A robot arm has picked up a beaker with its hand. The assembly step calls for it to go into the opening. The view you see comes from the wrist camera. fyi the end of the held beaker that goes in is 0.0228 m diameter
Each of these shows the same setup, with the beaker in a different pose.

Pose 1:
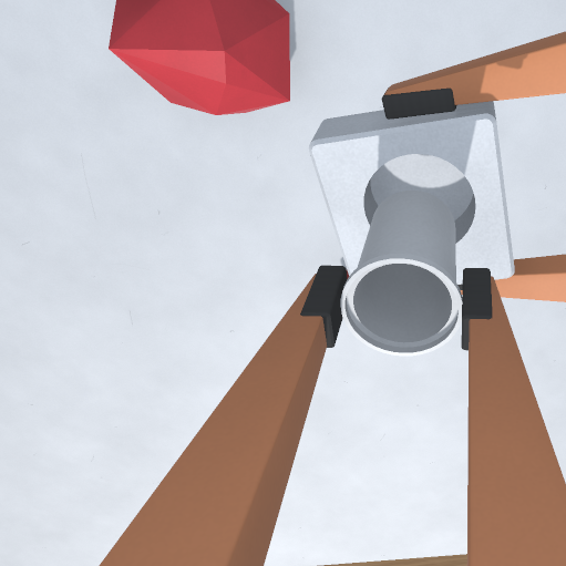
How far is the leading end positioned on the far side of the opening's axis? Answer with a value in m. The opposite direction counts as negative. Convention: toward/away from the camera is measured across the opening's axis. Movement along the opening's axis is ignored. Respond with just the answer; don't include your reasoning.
0.0026

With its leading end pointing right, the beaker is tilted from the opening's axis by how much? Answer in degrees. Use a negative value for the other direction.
1

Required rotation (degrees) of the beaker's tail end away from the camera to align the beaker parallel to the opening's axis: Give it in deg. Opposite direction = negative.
0

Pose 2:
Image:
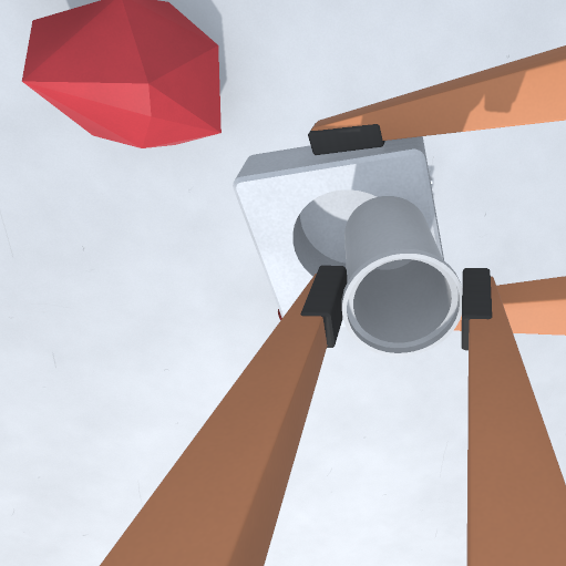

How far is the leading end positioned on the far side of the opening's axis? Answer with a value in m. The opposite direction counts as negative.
-0.0044

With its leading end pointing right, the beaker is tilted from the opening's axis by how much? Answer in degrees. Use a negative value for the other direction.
-7

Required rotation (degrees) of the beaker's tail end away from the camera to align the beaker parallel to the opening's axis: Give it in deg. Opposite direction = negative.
2

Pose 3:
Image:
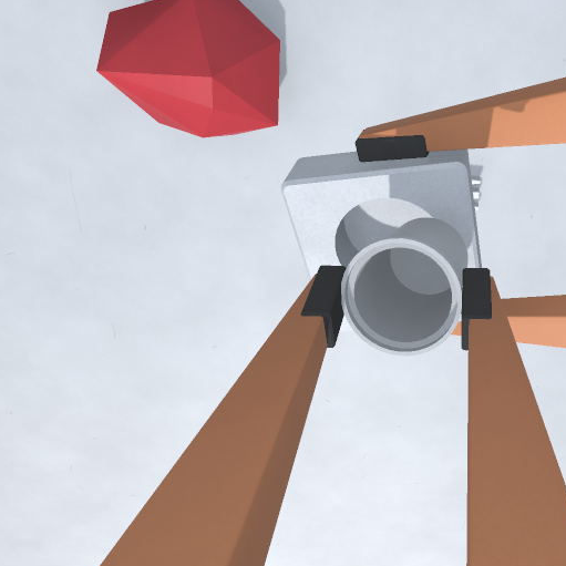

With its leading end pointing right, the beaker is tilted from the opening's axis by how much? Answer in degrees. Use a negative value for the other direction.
8

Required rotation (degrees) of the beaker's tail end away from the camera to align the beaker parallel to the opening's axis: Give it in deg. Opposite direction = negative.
16

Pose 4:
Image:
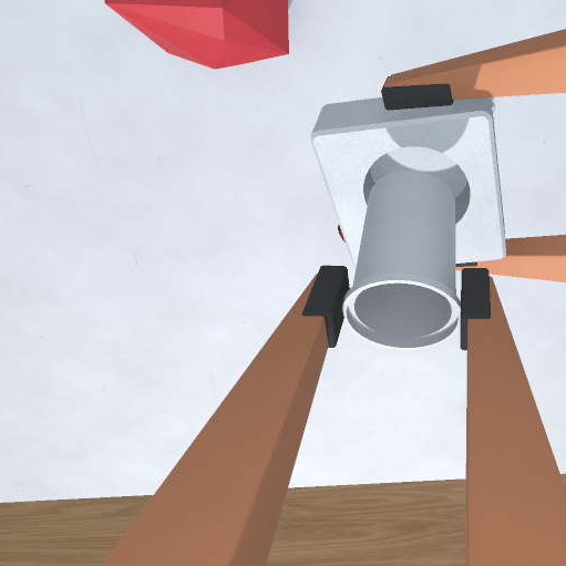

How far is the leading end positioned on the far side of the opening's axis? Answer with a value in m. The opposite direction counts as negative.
-0.0083

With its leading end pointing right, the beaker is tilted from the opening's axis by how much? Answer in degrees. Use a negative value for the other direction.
-2

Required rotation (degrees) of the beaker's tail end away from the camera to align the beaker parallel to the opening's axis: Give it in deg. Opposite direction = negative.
-9

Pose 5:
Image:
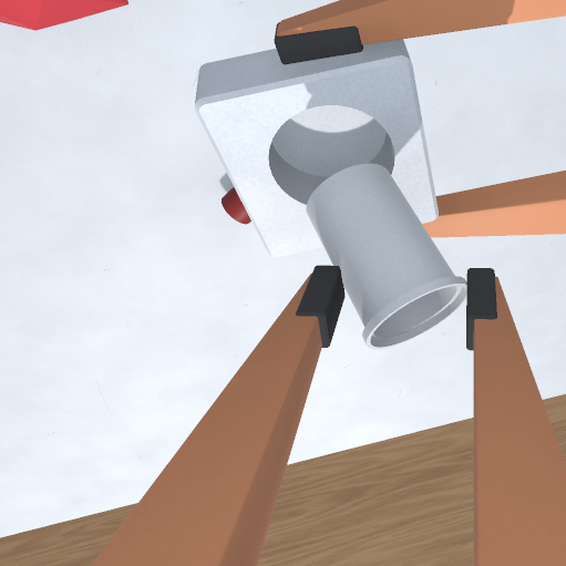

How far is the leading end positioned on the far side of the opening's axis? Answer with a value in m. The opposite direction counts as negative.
0.0036

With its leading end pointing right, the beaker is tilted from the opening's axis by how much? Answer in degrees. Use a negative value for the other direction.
-18

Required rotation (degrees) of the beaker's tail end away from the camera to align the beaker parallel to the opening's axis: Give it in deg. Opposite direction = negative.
-19
